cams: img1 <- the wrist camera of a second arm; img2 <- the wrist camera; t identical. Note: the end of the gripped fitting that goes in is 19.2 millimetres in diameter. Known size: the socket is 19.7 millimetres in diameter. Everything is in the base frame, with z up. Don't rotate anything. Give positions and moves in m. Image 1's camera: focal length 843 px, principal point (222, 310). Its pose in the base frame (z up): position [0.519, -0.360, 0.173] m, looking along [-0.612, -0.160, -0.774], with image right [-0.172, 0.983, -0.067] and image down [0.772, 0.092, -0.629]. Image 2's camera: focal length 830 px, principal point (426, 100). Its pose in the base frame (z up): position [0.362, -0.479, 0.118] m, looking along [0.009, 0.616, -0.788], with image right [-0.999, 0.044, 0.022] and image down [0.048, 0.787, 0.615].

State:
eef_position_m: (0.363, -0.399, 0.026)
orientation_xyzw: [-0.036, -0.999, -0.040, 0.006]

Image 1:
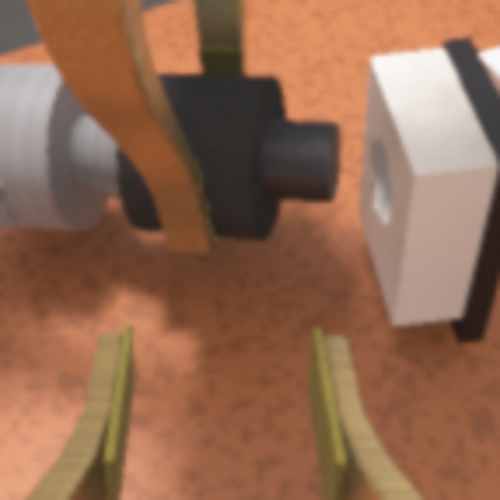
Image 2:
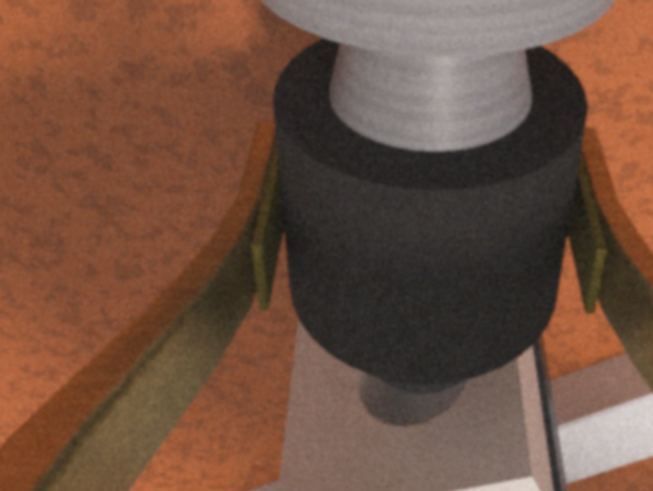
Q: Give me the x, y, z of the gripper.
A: (0.363, -0.399, 0.026)
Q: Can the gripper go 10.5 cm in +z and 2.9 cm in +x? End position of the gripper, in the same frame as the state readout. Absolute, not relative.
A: (0.392, -0.399, 0.131)
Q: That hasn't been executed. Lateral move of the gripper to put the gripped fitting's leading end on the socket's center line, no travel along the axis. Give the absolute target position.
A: (0.367, -0.398, 0.023)
